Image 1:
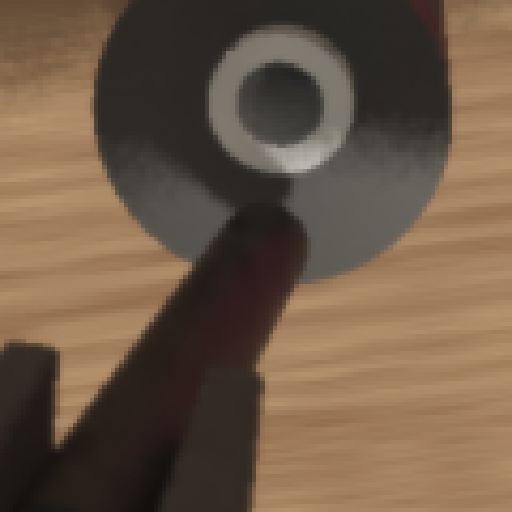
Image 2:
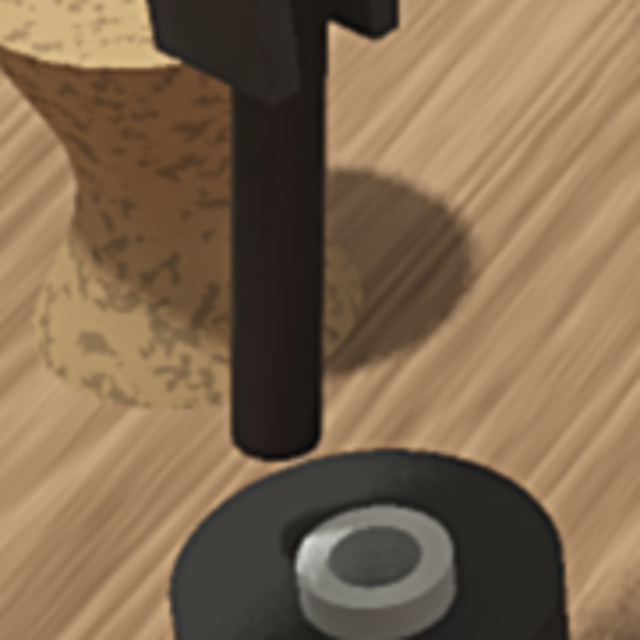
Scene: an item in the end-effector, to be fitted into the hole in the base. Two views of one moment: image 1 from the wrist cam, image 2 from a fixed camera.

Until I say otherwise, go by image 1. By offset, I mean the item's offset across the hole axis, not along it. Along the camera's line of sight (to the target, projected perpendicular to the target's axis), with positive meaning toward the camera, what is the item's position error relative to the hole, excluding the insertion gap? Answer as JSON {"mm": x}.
{"mm": -12.4}
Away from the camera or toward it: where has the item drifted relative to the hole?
Away from it
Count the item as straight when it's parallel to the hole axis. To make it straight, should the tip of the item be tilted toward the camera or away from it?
The tip should be tilted 2.4° toward the camera.
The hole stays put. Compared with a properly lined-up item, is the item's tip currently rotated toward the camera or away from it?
The tip is rotated 2.4° away from the camera.
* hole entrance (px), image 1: (280, 104)
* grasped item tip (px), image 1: (264, 245)
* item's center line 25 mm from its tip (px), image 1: (212, 330)
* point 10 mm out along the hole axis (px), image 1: (270, 129)
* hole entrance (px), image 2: (374, 556)
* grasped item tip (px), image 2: (276, 434)
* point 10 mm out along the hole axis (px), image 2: (367, 483)
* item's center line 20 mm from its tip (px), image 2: (277, 282)
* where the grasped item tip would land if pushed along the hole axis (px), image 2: (285, 513)
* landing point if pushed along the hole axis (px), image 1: (275, 210)
